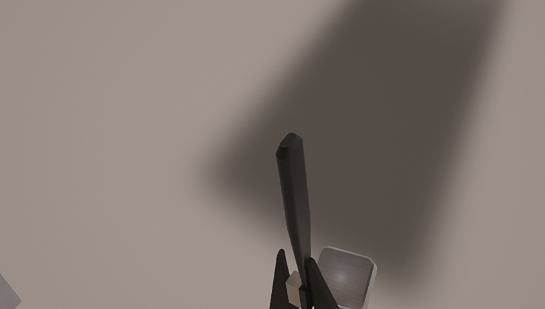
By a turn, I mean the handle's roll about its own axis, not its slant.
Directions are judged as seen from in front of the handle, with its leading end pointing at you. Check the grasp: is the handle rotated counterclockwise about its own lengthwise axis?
No
